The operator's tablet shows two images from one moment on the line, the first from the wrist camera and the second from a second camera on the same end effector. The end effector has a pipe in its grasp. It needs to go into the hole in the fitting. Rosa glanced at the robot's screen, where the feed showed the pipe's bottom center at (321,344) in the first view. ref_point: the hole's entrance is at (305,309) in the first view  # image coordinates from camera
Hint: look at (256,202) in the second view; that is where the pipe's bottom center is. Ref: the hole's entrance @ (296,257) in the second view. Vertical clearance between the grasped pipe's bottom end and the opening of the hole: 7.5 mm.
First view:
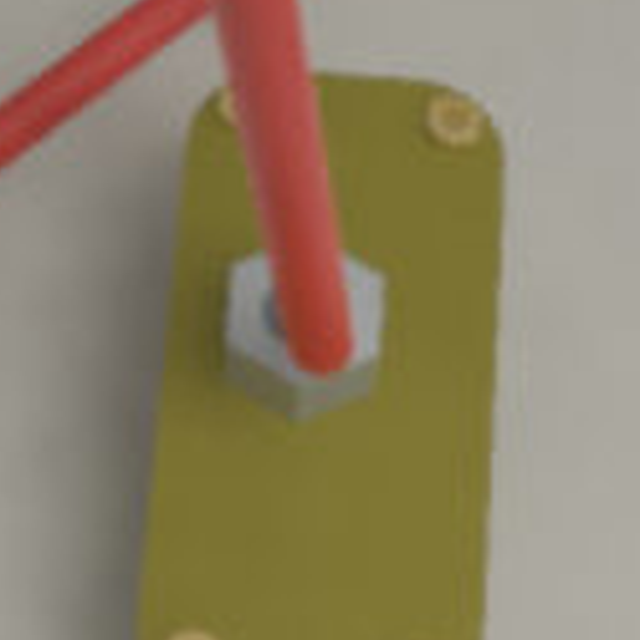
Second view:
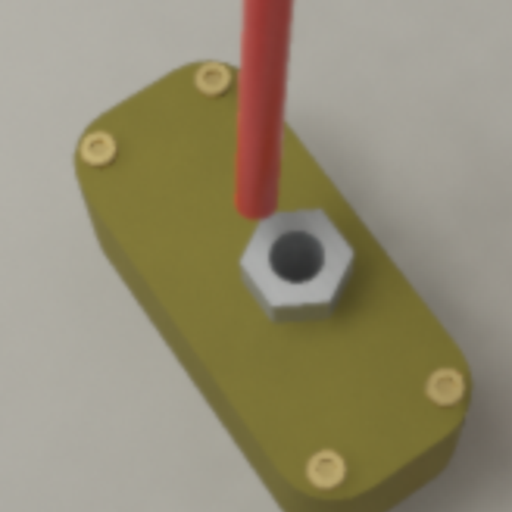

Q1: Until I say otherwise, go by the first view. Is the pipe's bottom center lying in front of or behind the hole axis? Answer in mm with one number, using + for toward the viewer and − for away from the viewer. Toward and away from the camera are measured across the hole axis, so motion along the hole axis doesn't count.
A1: +7.6
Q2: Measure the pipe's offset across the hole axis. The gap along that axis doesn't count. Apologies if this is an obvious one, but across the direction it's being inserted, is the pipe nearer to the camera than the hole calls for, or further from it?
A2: nearer
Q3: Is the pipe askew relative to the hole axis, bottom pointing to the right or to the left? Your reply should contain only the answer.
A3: Right
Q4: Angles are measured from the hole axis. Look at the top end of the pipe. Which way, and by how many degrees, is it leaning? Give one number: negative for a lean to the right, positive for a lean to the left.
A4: +7.7°
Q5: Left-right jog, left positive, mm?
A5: 1.9 mm
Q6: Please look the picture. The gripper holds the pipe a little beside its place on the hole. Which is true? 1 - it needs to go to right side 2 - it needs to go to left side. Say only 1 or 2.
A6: 2
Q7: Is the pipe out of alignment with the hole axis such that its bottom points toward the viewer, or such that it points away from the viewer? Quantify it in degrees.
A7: 5.7 degrees away
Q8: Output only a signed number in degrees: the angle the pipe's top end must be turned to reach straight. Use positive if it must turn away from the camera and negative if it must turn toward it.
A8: 5.7
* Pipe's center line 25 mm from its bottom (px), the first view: (297,221)
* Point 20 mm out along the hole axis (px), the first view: (319,196)
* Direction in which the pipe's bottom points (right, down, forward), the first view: [0.15, 0.32, 0.93]
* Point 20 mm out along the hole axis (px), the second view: (295,203)
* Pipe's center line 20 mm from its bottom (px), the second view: (261,121)
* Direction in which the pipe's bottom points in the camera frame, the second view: [-0.06, 0.54, 0.84]
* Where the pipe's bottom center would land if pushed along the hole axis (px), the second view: (258,222)
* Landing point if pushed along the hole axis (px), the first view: (315,383)
